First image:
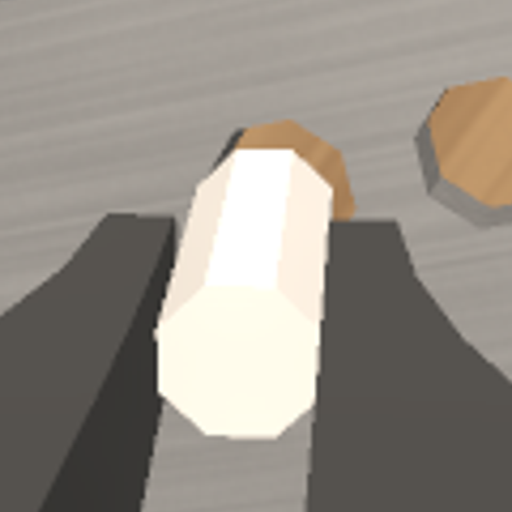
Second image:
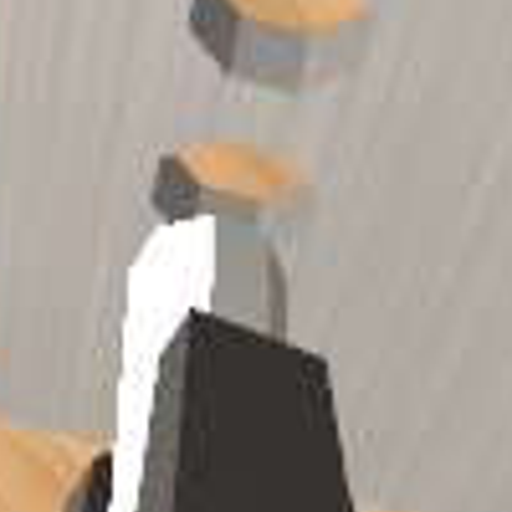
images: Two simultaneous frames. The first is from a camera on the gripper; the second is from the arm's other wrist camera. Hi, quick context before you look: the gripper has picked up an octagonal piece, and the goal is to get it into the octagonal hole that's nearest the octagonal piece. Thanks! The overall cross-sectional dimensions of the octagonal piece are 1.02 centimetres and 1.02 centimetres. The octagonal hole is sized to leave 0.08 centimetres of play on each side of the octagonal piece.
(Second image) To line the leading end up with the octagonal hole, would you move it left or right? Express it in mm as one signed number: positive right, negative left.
0.6

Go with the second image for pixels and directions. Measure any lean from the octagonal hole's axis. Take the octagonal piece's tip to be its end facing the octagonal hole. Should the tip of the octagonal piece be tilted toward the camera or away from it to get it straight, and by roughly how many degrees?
Toward the camera, 11°

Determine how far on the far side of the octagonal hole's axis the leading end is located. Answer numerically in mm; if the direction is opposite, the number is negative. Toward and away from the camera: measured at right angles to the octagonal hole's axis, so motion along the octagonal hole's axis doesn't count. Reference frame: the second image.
-1.3

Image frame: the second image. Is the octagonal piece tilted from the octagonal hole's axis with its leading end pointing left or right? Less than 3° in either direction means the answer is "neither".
left
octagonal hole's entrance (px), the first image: (280, 193)
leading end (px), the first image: (265, 213)
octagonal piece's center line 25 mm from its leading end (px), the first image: (242, 347)
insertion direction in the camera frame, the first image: [0.20, -0.14, 0.97]
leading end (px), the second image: (208, 276)
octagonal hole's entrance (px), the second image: (233, 200)
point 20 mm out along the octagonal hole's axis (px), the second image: (188, 417)
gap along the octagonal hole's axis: 8.6 mm
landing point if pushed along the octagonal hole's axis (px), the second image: (227, 186)
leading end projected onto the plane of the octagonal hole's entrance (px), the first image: (293, 183)

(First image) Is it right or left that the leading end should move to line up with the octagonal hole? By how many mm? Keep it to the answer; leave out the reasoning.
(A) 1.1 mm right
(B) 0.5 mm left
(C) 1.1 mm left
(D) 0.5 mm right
C
